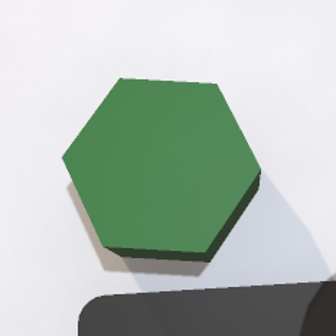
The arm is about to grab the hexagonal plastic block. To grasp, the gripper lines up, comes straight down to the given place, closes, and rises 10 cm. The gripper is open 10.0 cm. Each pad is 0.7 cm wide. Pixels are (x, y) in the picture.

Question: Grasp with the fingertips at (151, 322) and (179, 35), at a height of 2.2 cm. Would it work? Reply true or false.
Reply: true
